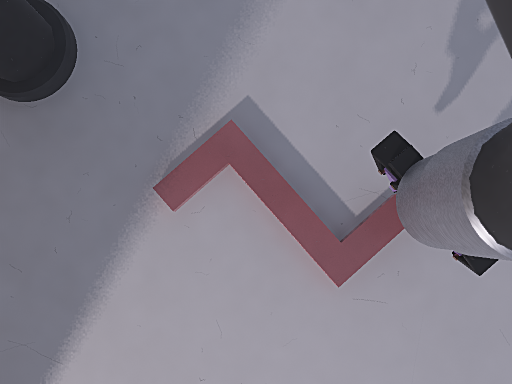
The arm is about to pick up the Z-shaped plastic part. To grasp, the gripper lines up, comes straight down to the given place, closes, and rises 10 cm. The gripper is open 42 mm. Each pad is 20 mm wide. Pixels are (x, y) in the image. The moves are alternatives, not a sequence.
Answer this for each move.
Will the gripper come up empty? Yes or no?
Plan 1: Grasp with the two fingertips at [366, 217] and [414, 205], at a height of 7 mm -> Yes
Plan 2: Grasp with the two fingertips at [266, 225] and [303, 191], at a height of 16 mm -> Yes
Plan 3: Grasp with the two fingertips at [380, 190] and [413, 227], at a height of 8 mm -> No
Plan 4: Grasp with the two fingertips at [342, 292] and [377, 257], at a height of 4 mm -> Yes
